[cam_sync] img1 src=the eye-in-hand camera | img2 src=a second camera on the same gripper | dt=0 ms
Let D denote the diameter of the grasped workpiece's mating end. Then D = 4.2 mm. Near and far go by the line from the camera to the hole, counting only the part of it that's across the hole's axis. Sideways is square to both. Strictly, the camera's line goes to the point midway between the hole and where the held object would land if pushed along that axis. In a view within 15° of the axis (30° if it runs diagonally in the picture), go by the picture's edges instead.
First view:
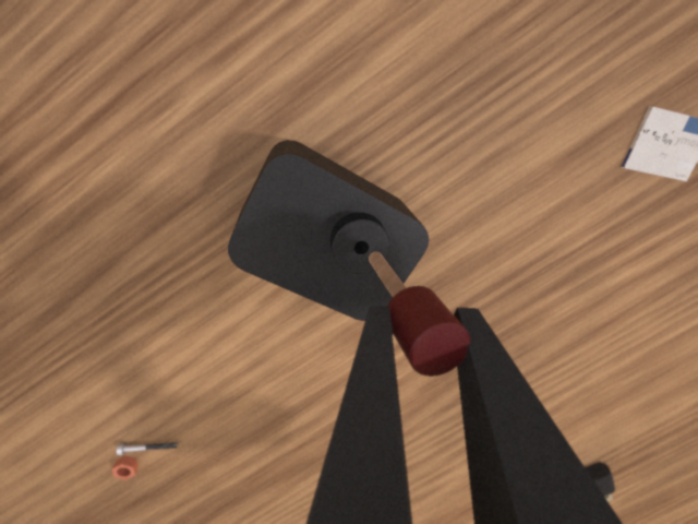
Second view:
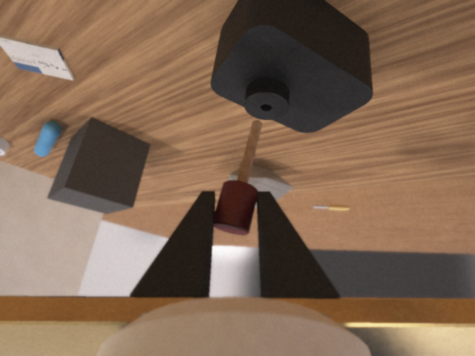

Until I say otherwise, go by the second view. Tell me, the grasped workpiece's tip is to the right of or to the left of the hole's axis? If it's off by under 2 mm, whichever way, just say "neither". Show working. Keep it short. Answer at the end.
Tip at (257,122), hole at (266,107)
Gap along the axis ≈ 7.4 mm
Pushed straight in, it lands at (259,107)
Its miss has a component of 6.7 px to the left
Scale that way ≈ 2.4 px/mm
Offset = 6.7 / 2.4 = 2.8 mm
Answer: left
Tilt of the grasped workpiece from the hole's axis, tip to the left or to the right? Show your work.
Tip at (257,122)
30 mm back along its center line: (240,189)
If it were straight, that would be at (249,191)
The difference has a component of 9.5 px to the left
At about 2.73 px/mm, that's 9.5 / 2.73 = 3.5 mm
Its rear end leans asin(3.5 / 30) = 7° that way, so its tip points to the right
Answer: right
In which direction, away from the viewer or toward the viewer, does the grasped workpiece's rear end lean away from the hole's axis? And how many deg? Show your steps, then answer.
If it were straight, the grasped workpiece would be seen about 56° from end-on
It's seen about 55° from end-on
Its rear end leans 56 - 55 = 1° toward the viewer, so its tip points away from the viewer
Answer: 1° toward
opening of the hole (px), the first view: (361,248)
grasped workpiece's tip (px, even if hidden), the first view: (374,257)
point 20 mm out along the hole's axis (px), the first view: (373,276)
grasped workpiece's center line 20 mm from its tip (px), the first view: (397,290)
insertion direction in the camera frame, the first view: [-0.13, -0.42, 0.90]
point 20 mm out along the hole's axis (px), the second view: (261,150)
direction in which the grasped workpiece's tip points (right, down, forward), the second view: [0.24, -0.89, 0.38]
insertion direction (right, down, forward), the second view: [0.12, -0.92, 0.37]
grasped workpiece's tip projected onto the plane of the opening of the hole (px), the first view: (370,247)
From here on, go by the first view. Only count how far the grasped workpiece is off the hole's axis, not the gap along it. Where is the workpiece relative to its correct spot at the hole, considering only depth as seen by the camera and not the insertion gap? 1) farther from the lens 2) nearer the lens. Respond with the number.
1
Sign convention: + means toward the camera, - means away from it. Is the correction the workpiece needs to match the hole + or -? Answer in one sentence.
The correction is +.
